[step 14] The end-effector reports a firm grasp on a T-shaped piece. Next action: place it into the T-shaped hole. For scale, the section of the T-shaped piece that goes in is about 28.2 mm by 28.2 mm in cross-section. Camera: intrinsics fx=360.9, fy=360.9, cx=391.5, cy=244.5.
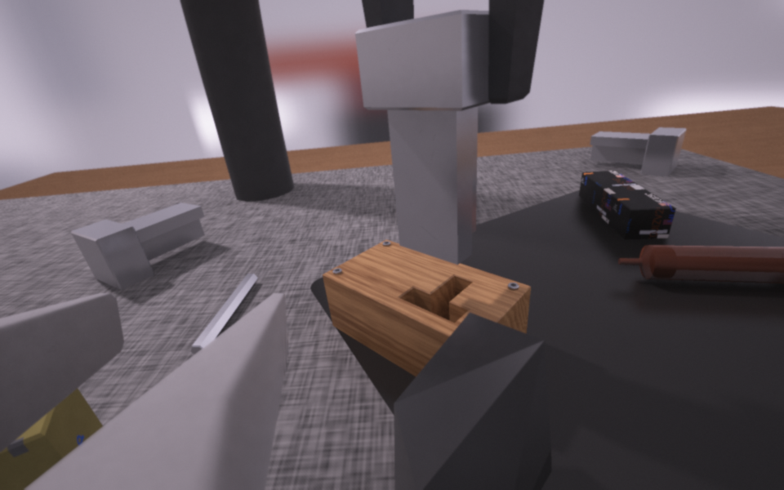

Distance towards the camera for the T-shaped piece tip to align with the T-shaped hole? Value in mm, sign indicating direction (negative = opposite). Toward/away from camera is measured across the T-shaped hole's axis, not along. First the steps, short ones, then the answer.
Lower end at (447, 240), T-shaped hole at (445, 292)
Gap along the axis ≈ 24.0 mm
Pushed straight in, it lands at (449, 289)
Its miss has a component of 2.8 px away from the camera
Scale that way ≈ 1.29 px/mm
Offset = 2.8 / 1.29 = 2.2 mm
=> 2.2

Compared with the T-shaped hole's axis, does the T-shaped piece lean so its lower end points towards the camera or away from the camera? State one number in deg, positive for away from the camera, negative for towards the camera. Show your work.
If it were straight, the T-shaped piece would be seen about 64° from end-on
It's seen about 63° from end-on
Its top leans 64 - 63 = 1° towards the camera, so its lower end points away from the camera
=> 1

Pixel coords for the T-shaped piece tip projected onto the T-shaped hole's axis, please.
(444, 243)
